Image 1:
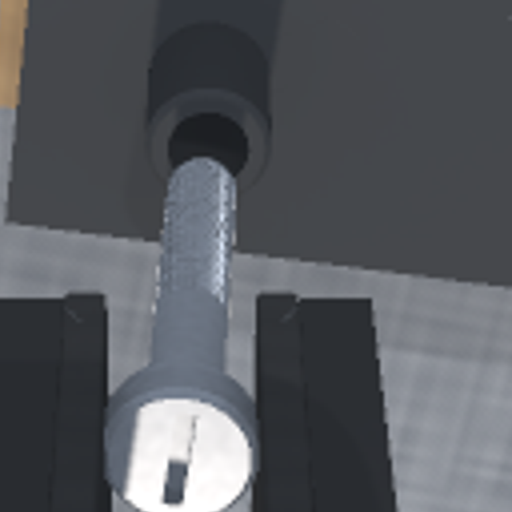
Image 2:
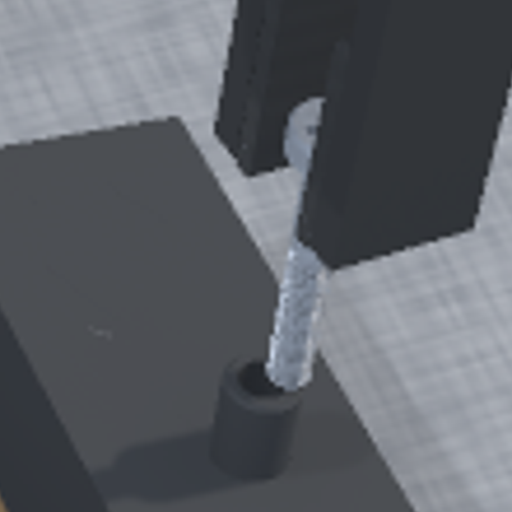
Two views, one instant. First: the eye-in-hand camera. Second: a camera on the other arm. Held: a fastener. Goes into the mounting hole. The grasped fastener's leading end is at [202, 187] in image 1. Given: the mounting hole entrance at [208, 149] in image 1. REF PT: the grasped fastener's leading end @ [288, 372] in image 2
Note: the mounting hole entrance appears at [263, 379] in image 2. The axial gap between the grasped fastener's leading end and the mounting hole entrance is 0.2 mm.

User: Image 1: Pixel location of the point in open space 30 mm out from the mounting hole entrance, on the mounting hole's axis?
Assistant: [204, 454]

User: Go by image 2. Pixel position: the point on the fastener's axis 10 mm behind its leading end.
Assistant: [304, 291]

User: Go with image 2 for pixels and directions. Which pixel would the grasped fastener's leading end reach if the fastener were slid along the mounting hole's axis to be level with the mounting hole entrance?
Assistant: [288, 374]

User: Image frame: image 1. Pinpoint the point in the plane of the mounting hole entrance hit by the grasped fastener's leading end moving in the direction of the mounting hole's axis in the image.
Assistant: [202, 185]

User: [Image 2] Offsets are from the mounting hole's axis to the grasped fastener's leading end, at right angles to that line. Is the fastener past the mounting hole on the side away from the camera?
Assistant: Yes

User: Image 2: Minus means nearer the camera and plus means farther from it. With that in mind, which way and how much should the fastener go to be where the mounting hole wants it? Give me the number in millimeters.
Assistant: -1.2 mm

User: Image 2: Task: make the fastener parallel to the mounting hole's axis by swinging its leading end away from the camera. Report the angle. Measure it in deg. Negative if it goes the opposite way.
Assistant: -3

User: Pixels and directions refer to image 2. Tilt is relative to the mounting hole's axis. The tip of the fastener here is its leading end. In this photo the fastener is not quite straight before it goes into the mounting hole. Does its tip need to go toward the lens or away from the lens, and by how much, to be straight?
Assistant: Toward the lens, 3°

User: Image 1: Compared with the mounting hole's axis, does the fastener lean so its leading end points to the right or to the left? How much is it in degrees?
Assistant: 2° right

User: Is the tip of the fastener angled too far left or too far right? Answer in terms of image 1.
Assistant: Too far right
